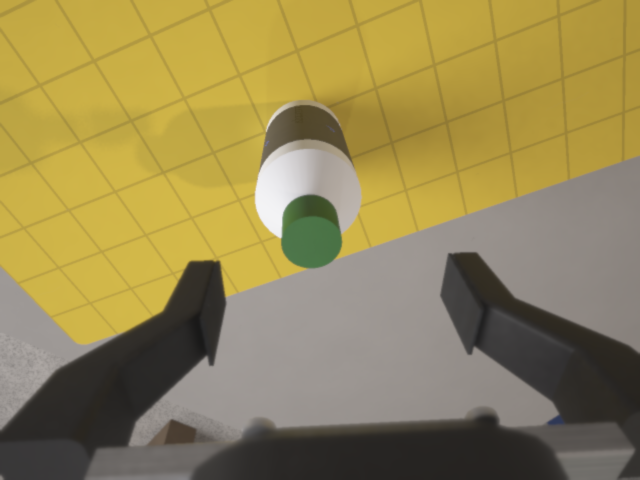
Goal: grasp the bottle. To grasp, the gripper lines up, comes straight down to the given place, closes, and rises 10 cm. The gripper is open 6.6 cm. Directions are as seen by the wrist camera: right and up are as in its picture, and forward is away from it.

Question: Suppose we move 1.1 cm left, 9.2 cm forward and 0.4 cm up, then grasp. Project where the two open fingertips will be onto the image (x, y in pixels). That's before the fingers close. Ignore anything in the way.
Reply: (244, 256) and (371, 252)

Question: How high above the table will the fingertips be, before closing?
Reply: 13.0 cm

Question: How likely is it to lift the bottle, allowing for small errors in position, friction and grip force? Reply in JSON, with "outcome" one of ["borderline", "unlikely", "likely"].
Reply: {"outcome": "unlikely"}
